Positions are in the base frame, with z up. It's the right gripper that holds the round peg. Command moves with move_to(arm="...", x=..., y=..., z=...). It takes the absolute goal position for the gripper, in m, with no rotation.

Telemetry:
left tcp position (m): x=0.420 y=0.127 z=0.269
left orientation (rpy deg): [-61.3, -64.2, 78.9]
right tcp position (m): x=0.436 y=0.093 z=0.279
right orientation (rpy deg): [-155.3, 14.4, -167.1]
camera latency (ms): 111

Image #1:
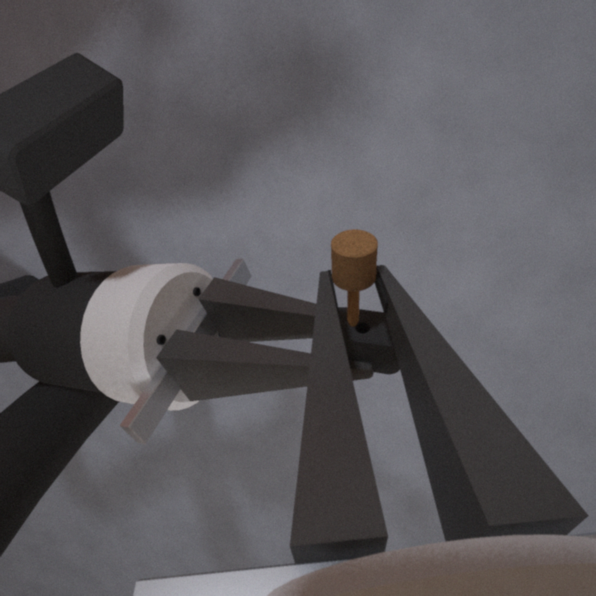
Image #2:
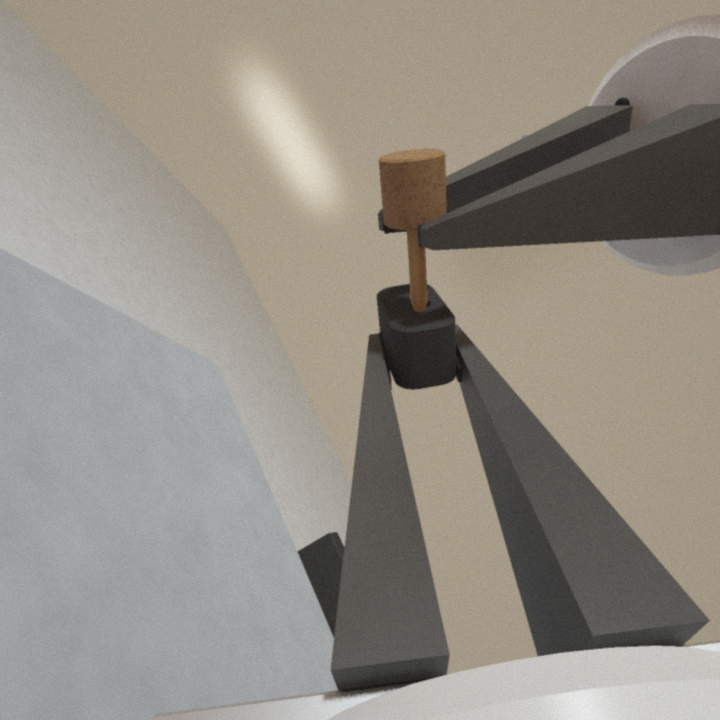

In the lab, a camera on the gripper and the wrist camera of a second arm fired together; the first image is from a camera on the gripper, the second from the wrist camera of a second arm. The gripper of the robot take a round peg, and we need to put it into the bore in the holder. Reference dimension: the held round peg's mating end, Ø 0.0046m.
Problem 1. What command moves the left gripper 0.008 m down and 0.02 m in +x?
move_to(arm="left", x=0.440, y=0.127, z=0.261)
